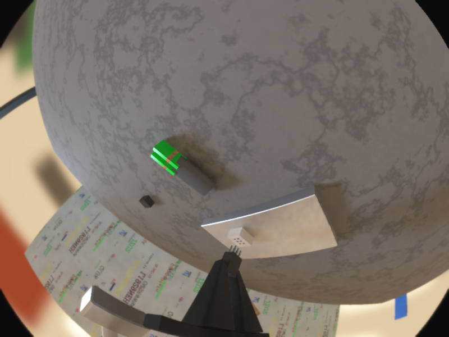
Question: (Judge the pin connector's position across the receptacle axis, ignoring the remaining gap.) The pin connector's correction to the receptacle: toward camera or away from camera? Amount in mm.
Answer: Away from camera, 5 mm.
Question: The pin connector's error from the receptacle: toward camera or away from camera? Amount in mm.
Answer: Toward camera, 5 mm.
